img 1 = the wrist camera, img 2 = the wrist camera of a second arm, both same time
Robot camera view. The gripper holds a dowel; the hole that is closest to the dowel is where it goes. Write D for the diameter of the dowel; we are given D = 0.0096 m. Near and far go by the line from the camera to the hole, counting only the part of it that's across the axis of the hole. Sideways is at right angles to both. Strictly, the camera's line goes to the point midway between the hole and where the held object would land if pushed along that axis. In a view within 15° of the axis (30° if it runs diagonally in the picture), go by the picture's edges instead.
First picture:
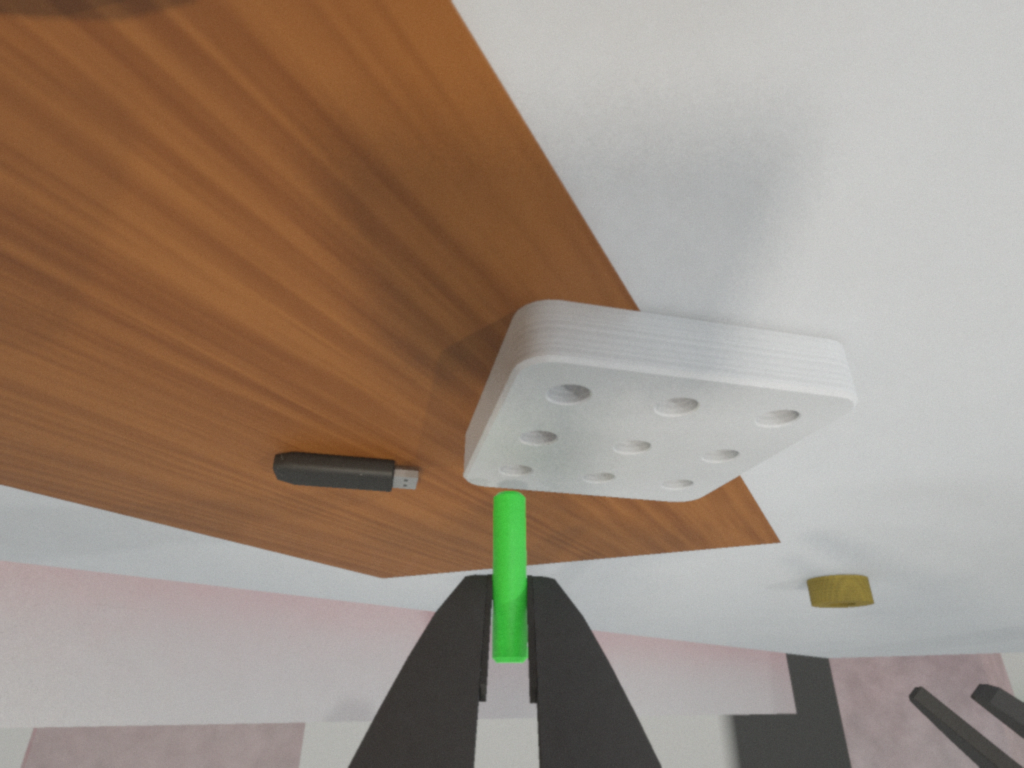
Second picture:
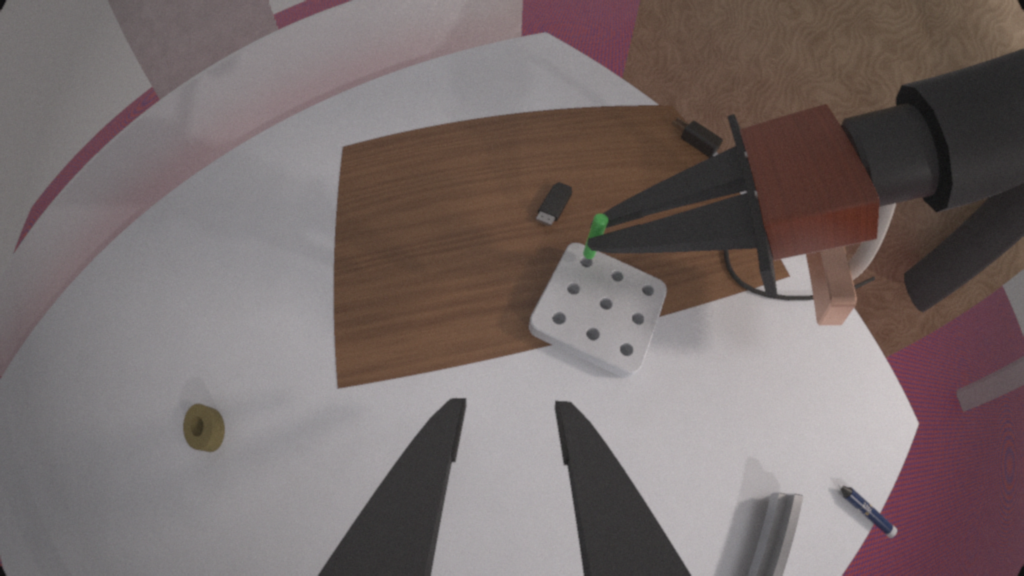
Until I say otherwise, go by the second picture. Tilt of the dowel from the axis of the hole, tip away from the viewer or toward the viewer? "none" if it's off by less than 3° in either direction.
none
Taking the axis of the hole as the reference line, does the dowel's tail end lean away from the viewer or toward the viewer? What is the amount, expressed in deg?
1° toward
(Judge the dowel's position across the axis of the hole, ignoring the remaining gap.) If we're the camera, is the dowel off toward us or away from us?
away from us
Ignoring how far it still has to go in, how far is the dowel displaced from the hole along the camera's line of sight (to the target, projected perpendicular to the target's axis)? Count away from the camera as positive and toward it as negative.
+1.9 mm
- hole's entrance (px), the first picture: [515, 470]
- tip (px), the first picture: [509, 494]
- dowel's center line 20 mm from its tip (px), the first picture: [509, 562]
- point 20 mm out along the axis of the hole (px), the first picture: [515, 536]
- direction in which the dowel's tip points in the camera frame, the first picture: [0.00, -0.89, 0.46]
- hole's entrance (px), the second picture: [586, 261]
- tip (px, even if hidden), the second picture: [588, 254]
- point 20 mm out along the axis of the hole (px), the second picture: [591, 247]
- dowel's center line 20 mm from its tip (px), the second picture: [593, 239]
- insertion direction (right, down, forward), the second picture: [-0.02, 0.47, 0.88]
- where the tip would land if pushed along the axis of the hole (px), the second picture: [586, 259]
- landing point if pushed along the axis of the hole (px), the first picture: [509, 470]
